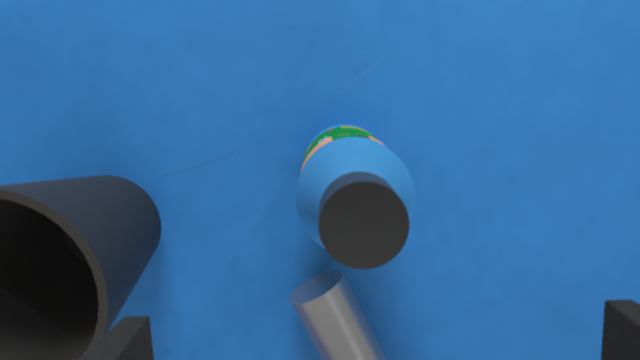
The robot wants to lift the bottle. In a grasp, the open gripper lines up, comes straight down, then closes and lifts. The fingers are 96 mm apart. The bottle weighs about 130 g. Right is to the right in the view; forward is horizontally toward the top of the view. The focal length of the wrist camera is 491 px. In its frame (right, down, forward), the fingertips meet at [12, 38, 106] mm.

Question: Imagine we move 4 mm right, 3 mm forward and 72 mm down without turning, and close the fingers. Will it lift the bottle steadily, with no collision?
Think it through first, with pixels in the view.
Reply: Open fingertips: [233, 247] and [501, 238]
Their height above the table: 104 mm
Way in: clear.
The fingers overlap it by 23 mm from their tips.
Width at the pads: 29 mm
Once gripped, the pads press on it about 30° from head-on.
Weight: about 130 g
Center of mass: [350, 183], 8 mm horizontally from the middle of where it's gripped
The pads can hold that.
Answer: Yes.

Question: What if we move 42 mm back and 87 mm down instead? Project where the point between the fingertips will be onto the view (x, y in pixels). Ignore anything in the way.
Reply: [350, 338]
